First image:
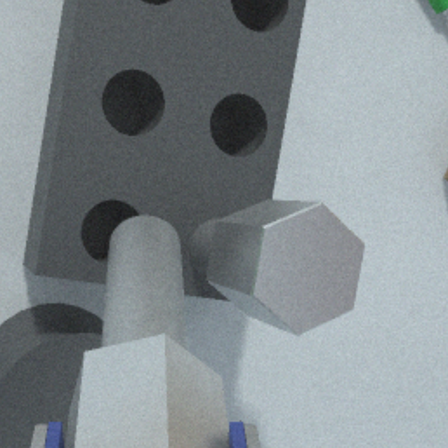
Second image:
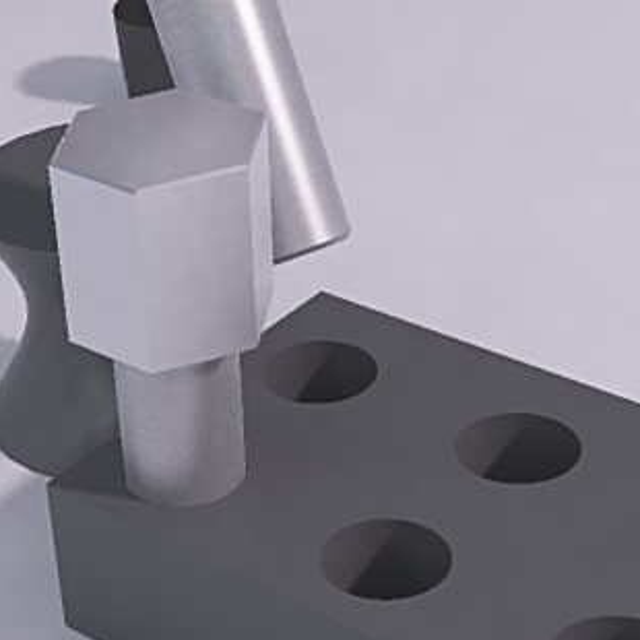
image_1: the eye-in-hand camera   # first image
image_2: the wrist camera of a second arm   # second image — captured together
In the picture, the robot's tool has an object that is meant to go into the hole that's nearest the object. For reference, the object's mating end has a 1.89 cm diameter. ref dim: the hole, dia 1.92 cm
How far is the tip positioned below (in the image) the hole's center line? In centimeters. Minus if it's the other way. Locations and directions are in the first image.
0.18
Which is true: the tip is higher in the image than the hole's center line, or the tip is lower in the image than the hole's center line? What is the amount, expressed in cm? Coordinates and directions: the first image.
Lower, 0.18 cm
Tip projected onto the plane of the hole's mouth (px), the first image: (123,238)
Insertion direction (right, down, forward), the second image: [0.10, 0.77, 0.63]
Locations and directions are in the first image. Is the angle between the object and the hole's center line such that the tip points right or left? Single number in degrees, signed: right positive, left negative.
15
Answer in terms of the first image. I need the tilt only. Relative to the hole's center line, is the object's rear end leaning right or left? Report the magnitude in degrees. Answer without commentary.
Left, 15°
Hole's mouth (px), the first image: (112,232)
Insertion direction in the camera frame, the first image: [-0.28, -0.10, 0.95]
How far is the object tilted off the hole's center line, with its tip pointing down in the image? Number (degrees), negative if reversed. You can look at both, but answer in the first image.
-28
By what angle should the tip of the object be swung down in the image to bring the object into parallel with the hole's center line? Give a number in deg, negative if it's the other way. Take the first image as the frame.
28
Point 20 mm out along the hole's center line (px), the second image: (316,265)
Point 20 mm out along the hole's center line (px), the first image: (130,237)
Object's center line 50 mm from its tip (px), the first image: (144,373)
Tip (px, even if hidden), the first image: (144,244)
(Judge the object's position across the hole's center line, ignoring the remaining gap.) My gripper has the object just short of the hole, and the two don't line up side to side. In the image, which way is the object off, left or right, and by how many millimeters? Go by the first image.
Right, 3.1 mm
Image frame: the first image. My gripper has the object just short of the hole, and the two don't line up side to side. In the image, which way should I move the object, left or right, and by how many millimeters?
Left, 3.1 mm
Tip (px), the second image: (296,256)
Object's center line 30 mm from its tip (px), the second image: (235,71)
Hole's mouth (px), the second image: (319,371)
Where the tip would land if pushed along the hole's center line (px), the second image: (300,378)
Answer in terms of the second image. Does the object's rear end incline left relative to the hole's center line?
Yes
